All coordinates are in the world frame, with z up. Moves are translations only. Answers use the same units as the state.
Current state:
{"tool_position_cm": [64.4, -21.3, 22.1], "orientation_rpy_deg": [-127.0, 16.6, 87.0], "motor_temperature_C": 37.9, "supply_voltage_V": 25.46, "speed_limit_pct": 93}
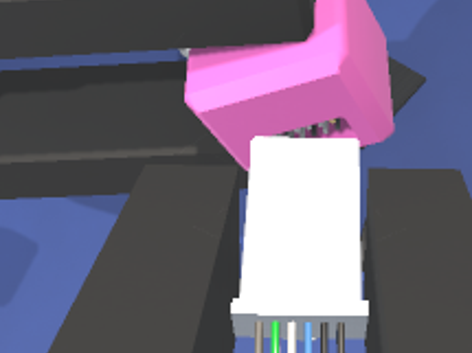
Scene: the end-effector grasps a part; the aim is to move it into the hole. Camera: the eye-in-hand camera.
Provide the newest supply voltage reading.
25.46 V
